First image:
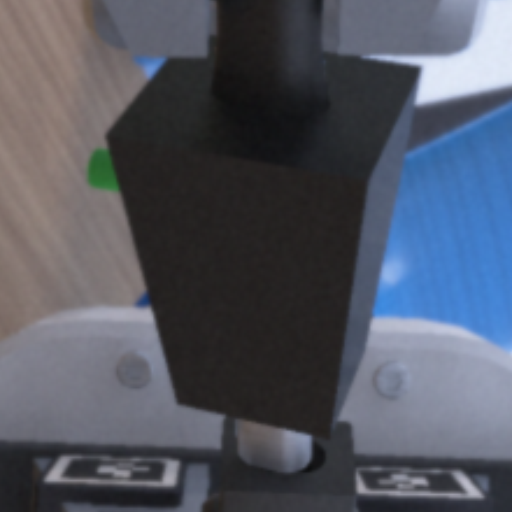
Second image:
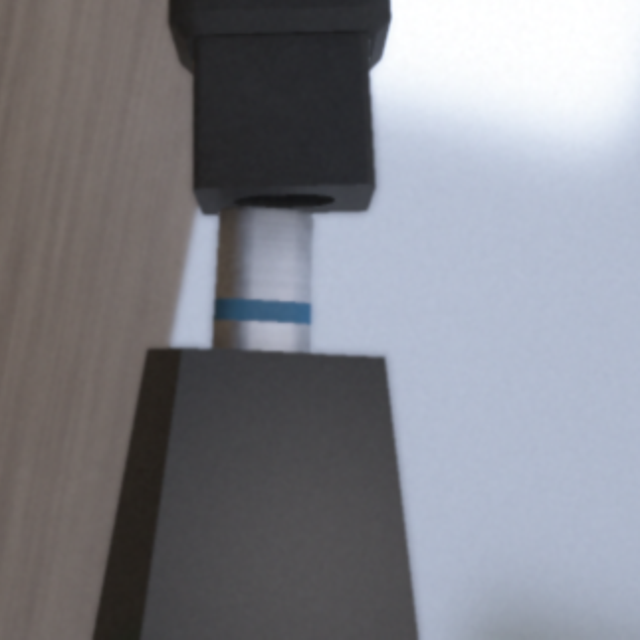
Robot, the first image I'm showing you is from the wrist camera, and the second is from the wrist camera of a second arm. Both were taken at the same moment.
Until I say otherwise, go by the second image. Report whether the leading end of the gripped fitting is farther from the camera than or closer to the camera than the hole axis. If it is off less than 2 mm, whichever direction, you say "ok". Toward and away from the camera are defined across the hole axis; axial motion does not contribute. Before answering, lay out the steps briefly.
The second image: tip at (266, 212), hole at (284, 201)
The first image: tip at (274, 453), hole at (287, 454)
Let g be the gap along the axis, d the offset away from the second image's camera, and s the offset to the right in the second image
s ≈ -1.1 mm
In the second image it looks 0.6 mm out along the axis: 0.98 g + 0.2 d = 0.6
In the first image it looks 0.0 mm out along the axis: 0.72 g - 0.69 d + 0.04 s = 0.0
Solving: g = 0.5 mm, d = 0.5 mm
Final answer: ok

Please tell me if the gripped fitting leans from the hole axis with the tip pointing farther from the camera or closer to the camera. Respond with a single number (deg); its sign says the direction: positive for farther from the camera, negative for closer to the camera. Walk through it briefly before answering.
If it were straight, the gripped fitting would be seen about 79° from end-on
It's seen about 82° from end-on
Its tail end leans 82 - 79 = 3° farther from the camera, so its tip points closer to the camera
Final answer: -3

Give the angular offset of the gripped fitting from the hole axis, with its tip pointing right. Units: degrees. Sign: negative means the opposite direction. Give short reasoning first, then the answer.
Tip at (266, 212)
20 mm back along its center line: (251, 580)
If it were straight, that would be at (273, 583)
The difference has a component of 22.8 px left
At about 18.54 px/mm, that's 22.8 / 18.54 = 1.2 mm
Its tail end leans asin(1.2 / 20) = 3° that way, so its tip points right
Final answer: 3

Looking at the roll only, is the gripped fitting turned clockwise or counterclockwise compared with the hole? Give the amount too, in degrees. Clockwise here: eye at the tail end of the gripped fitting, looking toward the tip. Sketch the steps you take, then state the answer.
Across its tip, its midline runs from (220, 208) to (312, 215)
Matched to the hole, that would run from (218, 210) to (314, 213)
So it's rolled about 18° clockwise
Final answer: clockwise, 18°
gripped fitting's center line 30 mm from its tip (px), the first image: (270, 123)
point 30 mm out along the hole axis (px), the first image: (315, 117)
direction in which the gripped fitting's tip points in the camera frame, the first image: [0.02, 0.81, 0.59]
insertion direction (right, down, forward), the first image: [-0.04, 0.83, 0.55]
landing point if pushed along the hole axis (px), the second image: (266, 203)
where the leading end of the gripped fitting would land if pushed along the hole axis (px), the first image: (273, 458)

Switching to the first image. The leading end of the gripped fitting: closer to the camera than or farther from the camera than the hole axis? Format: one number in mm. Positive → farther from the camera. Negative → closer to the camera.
-0.5

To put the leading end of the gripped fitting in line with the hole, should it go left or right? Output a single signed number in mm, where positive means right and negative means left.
1.1

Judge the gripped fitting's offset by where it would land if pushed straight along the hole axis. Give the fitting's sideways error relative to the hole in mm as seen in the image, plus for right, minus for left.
-1.1 mm
